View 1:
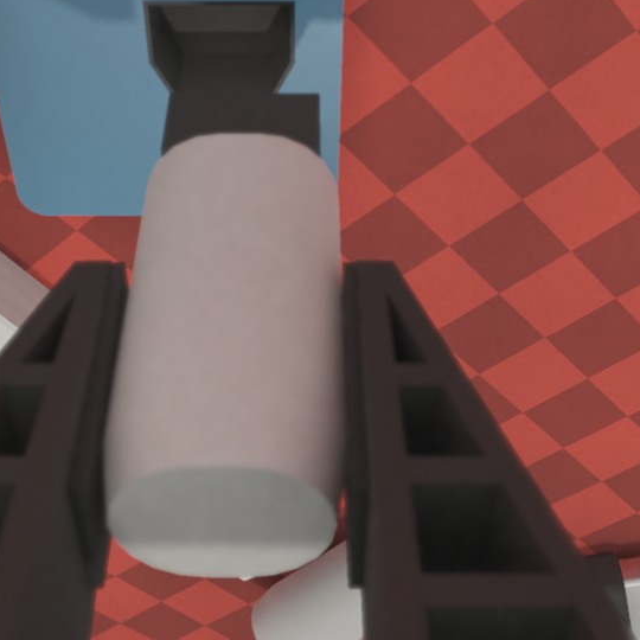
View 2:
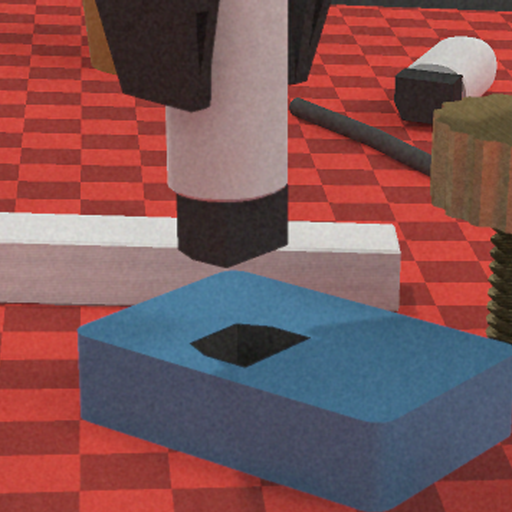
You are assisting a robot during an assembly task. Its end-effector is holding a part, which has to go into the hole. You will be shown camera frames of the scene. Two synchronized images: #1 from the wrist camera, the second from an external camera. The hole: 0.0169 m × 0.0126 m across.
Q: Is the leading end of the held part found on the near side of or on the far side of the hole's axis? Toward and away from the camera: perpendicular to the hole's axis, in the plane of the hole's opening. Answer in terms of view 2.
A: near side

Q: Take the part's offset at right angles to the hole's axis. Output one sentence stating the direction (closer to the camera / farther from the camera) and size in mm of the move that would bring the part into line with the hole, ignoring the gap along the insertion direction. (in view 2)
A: Move it 2.5 mm farther from the camera.

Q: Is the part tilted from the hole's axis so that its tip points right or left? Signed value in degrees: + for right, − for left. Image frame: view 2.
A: 1

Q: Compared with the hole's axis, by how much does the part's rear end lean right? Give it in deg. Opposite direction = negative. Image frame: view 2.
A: -1

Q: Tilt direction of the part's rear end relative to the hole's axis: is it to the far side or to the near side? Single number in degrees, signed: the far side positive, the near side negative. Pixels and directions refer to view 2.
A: 1

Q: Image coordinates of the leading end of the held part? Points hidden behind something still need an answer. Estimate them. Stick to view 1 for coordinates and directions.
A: (246, 136)

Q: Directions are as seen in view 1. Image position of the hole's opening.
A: (221, 52)

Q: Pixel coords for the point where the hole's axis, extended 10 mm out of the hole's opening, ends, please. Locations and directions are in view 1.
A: (217, 96)

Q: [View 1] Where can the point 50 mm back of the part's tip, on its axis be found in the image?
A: (223, 510)

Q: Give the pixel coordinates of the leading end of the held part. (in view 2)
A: (229, 249)

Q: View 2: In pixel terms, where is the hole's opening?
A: (245, 342)

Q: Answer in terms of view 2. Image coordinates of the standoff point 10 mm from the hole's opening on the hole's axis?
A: (245, 286)

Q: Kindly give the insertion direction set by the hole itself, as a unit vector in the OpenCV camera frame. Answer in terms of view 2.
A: [-0.09, 0.90, 0.43]

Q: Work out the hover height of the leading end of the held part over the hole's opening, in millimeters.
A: 17.2 mm

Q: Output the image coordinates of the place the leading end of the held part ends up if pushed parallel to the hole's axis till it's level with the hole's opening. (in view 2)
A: (229, 348)

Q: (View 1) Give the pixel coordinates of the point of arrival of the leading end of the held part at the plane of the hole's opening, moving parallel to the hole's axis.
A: (251, 56)

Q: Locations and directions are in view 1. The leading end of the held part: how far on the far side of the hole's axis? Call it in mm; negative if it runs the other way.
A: 0.2
